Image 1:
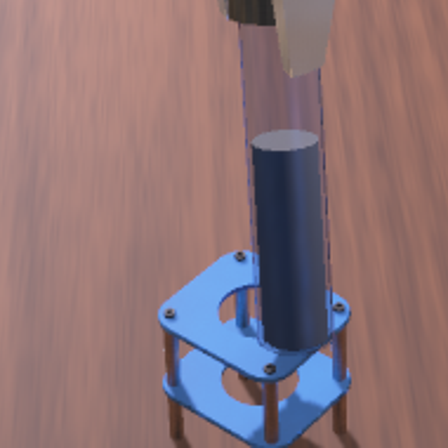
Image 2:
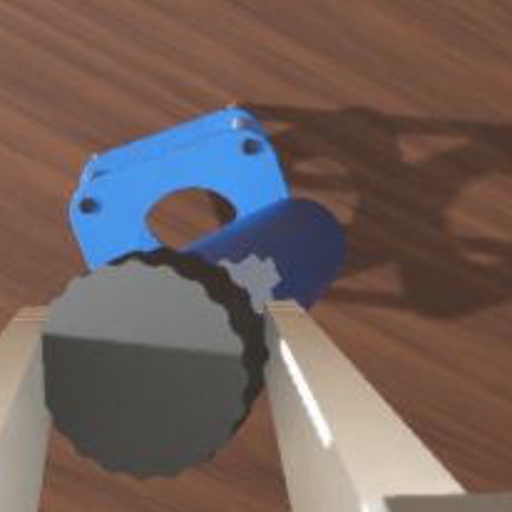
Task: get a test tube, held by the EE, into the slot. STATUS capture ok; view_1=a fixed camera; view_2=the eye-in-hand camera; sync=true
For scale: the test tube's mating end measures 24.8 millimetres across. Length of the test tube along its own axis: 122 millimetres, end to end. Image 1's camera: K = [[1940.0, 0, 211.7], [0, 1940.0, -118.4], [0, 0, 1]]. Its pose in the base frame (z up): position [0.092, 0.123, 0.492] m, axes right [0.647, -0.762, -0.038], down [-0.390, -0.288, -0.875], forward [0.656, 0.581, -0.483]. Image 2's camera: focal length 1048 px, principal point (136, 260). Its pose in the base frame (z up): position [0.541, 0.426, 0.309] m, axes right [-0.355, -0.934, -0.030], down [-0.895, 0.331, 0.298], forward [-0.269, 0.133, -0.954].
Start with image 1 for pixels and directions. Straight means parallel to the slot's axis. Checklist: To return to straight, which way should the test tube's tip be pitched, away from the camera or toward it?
The tip should be pitched 19° away from the camera.

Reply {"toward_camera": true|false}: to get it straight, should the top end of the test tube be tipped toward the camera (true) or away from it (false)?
{"toward_camera": true}
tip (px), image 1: (296, 340)
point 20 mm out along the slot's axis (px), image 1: (255, 263)
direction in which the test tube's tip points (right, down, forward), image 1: [0.06, 0.98, 0.18]

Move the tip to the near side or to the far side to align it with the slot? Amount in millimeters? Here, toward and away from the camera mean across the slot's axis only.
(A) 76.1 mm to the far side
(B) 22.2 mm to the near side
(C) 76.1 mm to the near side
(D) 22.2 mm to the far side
D

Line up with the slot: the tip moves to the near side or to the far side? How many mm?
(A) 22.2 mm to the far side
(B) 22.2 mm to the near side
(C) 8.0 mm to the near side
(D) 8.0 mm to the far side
A
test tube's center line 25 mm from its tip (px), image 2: (276, 262)
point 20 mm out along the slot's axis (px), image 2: (194, 262)

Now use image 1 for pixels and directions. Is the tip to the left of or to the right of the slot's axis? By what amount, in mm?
12.3 mm right

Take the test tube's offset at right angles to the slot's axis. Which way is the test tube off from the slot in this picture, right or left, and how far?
Right, 12.3 mm

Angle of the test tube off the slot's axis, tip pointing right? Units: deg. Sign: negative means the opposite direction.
2

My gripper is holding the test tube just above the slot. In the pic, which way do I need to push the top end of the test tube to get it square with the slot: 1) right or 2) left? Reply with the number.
1
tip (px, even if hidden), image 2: (296, 246)
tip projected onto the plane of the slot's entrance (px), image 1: (296, 355)
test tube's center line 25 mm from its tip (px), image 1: (291, 267)
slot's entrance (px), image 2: (192, 238)
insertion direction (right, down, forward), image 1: [0.04, 0.87, 0.48]
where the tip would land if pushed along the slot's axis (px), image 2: (293, 239)
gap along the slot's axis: 6.3 mm
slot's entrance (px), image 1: (257, 310)
